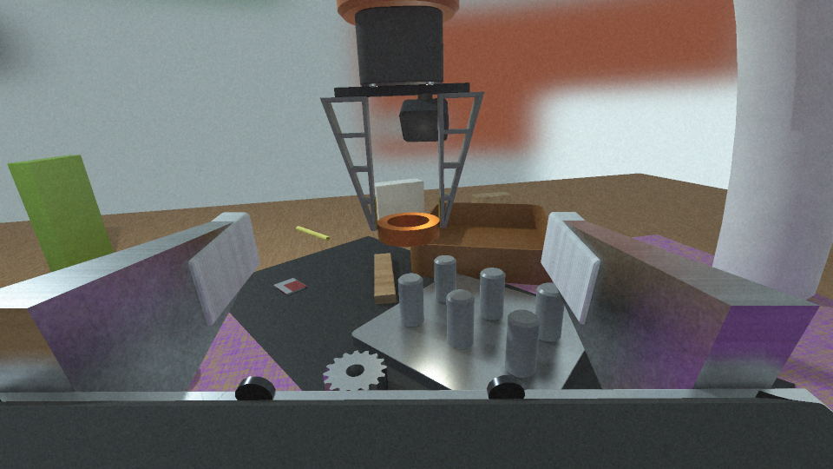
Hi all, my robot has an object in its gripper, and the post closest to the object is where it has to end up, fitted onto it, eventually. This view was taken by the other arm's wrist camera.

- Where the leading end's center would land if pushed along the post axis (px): [411, 285]
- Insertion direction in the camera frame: [0.04, 0.95, 0.32]
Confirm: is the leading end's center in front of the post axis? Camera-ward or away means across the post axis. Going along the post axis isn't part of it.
Yes
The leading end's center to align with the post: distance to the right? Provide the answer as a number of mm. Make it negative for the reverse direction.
0
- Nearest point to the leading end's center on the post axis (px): [408, 230]
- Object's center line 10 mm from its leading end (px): [408, 223]
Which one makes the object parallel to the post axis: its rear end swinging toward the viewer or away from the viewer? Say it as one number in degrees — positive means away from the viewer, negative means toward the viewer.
0
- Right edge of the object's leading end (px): [439, 234]
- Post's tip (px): [410, 277]
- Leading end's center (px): [408, 236]
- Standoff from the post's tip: 41 mm
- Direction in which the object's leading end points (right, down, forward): [0.03, 0.95, 0.32]
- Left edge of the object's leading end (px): [378, 237]
